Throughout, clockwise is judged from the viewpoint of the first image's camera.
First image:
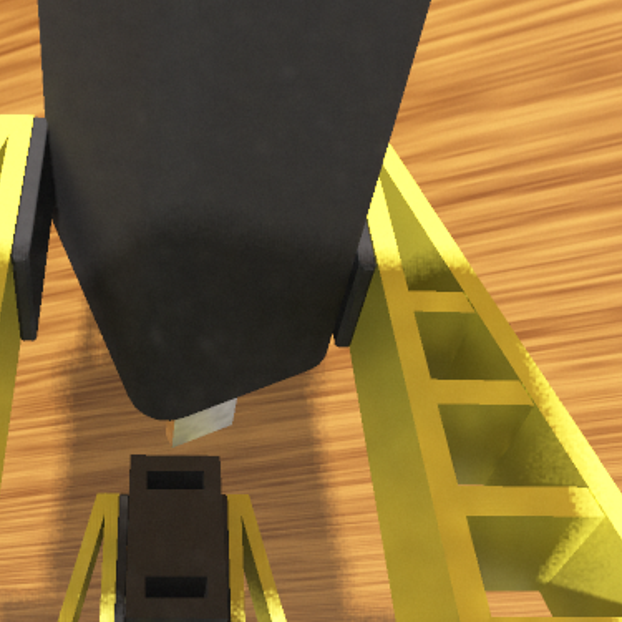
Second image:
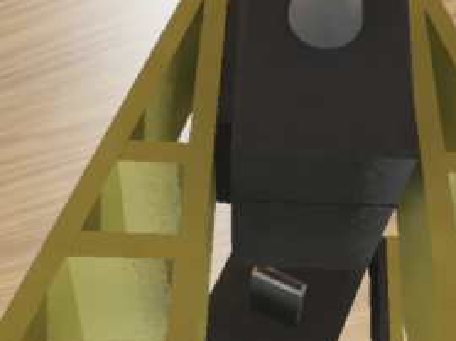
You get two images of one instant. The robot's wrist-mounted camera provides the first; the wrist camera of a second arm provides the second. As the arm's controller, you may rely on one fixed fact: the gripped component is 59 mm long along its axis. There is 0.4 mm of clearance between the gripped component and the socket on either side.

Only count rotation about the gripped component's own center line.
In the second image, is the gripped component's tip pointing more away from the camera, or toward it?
Toward
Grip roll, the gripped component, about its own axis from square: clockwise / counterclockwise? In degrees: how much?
23.0° counterclockwise
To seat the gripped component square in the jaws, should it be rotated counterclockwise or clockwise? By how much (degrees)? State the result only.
23.0° clockwise
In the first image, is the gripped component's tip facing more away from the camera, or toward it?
Away
